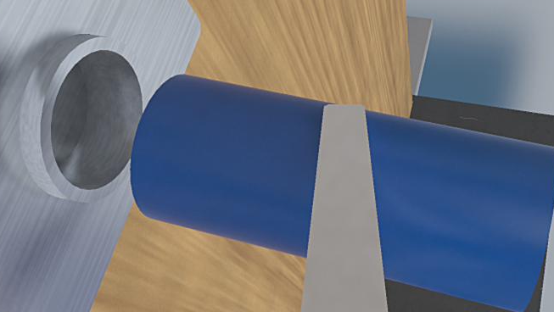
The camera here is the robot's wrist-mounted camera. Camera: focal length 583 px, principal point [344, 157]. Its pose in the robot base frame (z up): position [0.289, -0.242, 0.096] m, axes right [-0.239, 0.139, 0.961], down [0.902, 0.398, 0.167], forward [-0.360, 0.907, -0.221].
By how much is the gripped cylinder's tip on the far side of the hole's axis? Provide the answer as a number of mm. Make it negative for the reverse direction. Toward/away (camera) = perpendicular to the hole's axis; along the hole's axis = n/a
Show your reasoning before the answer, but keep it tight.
Tip at [173, 147], hole at [101, 120]
Gap along the axis ≈ 18.3 mm
Pushed straight in, it lands at [91, 132]
Its miss has a component of 8.1 px toward the camera
Scale that way ≈ 3.16 px/mm
Offset = 8.1 / 3.16 = 2.6 mm
=> -2.6

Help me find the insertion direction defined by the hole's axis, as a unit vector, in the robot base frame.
[0.00, 0.00, -1.00]

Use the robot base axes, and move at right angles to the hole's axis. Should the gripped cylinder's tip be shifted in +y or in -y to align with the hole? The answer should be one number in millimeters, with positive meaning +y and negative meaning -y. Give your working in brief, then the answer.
Move down in the image ≈ -2.6 mm, along [0.94, 0.35, 0.00]
Move away from the camera ≈ 2.6 mm, along [-0.35, 0.94, 0.00]
y: -2.6 × 0.35 + 2.6 × 0.94 = 1.5 mm
=> 1.5

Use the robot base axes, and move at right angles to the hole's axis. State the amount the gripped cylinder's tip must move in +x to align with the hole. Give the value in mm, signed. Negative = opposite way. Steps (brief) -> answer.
Move down in the image ≈ -2.6 mm, along [0.94, 0.35, 0.00]
Move away from the camera ≈ 2.6 mm, along [-0.35, 0.94, 0.00]
x: -2.6 × 0.94 + 2.6 × -0.35 = -3.4 mm
=> -3.4

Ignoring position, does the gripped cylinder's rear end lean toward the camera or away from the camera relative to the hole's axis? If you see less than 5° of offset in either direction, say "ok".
ok

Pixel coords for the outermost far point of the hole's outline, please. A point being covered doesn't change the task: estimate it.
[140, 128]

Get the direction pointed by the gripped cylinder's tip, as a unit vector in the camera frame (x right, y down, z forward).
[-0.96, -0.21, 0.20]

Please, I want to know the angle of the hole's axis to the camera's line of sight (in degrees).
54°

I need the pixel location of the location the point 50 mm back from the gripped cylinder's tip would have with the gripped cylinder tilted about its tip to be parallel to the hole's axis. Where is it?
[432, 194]

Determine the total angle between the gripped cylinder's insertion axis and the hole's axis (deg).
3°
